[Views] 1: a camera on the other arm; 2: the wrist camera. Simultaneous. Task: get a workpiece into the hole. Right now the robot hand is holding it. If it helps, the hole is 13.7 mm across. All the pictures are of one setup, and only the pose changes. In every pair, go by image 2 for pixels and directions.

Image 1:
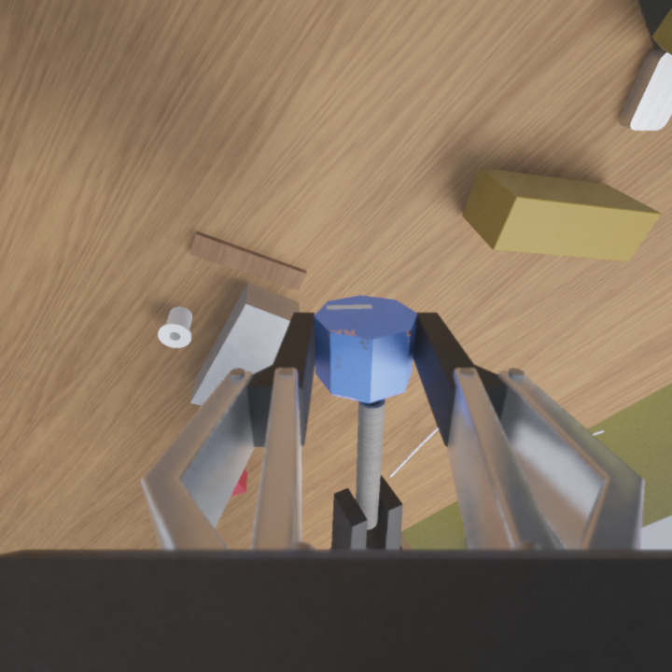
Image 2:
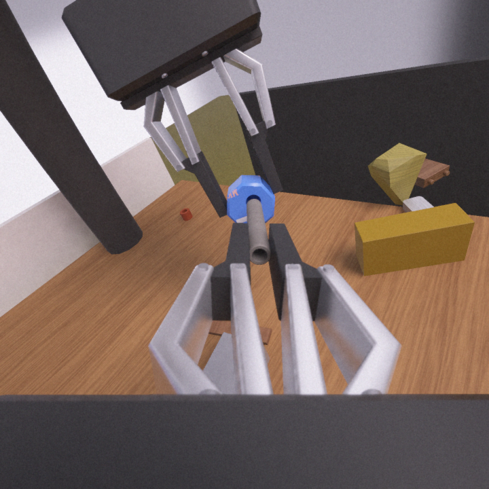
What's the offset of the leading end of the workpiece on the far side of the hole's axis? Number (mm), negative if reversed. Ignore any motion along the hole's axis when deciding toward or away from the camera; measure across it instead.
0.0
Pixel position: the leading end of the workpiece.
(254, 206)
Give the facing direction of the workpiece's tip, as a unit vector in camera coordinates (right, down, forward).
[-0.02, -0.43, 0.90]

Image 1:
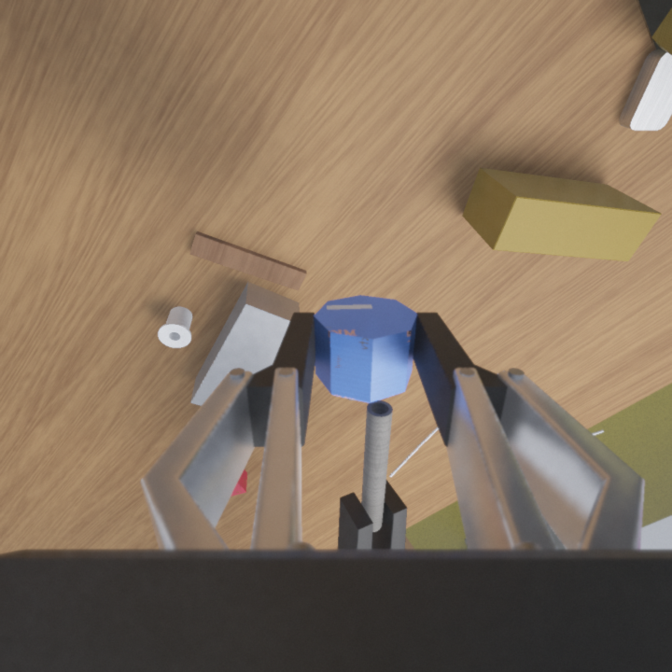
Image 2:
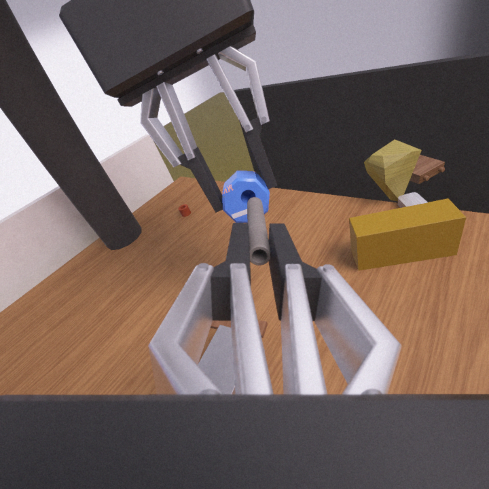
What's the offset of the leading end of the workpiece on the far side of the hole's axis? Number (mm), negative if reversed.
1.0
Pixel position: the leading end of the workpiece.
(254, 204)
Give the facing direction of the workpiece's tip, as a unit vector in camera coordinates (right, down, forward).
[-0.01, -0.45, 0.89]

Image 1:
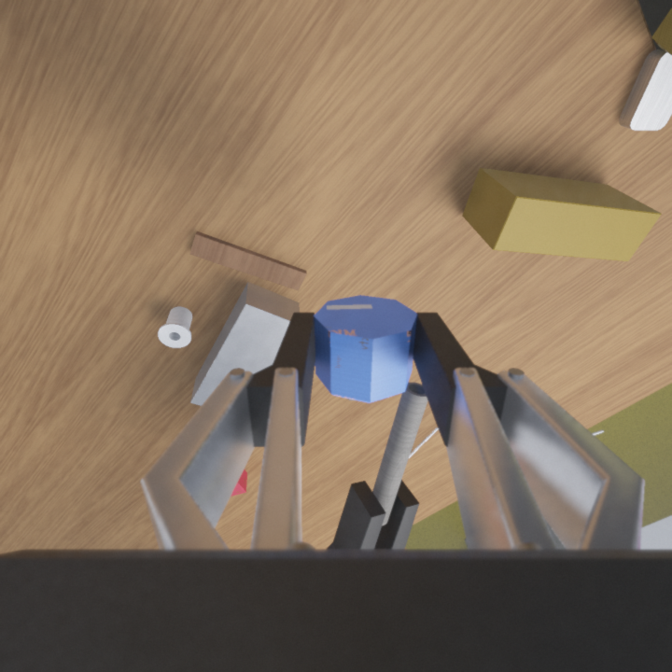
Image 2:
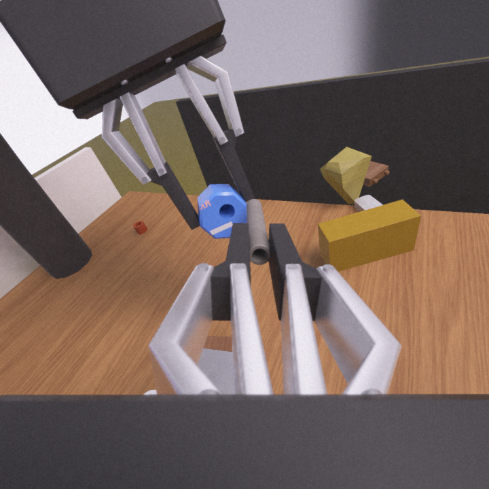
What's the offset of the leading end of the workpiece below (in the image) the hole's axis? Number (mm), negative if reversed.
-5.6
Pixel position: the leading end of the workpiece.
(254, 206)
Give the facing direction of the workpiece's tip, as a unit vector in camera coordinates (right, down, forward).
[-0.02, -0.43, 0.90]

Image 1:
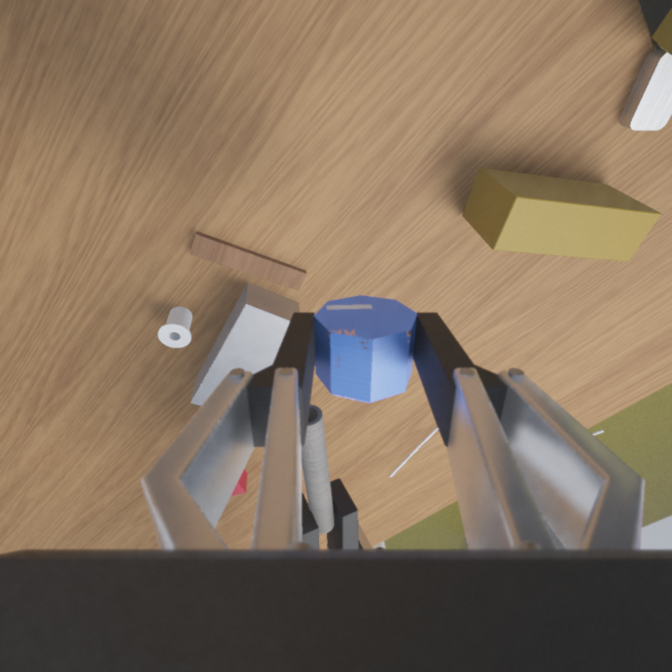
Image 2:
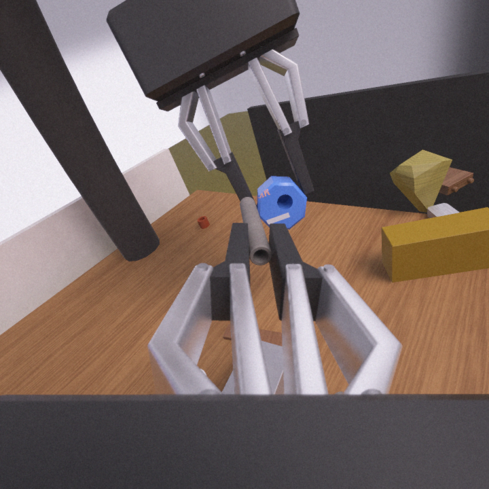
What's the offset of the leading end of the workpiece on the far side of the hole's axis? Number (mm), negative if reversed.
-7.8
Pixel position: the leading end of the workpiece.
(247, 204)
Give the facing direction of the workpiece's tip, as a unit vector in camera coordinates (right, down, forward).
[-0.09, -0.45, 0.89]

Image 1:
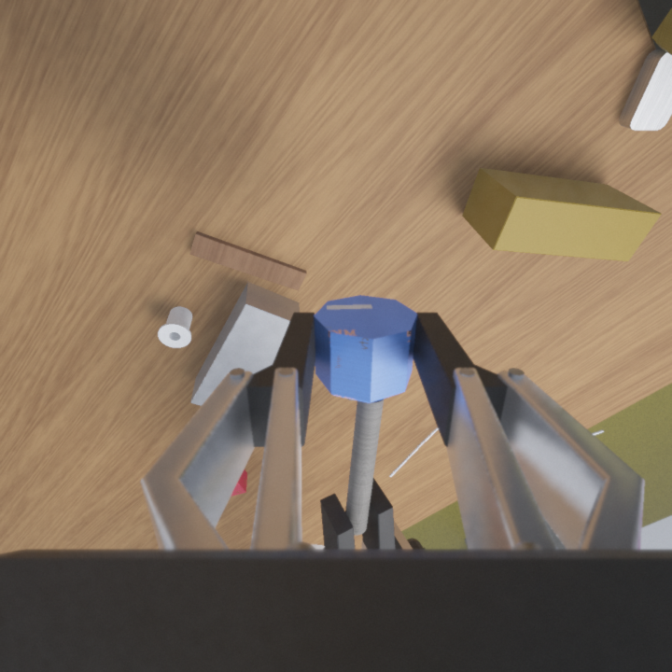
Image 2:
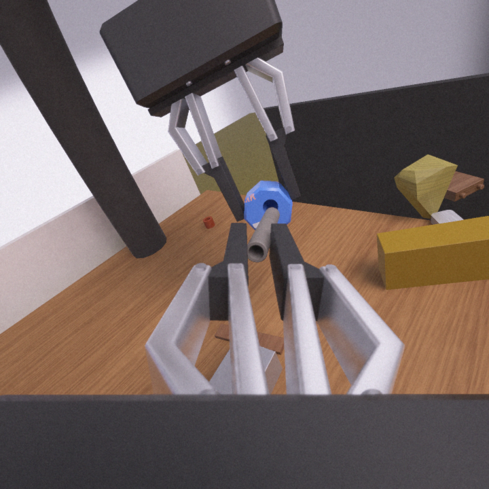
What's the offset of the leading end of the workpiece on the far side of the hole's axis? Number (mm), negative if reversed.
3.8
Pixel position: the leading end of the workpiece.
(272, 214)
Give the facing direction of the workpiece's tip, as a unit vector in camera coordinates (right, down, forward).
[0.18, -0.32, 0.93]
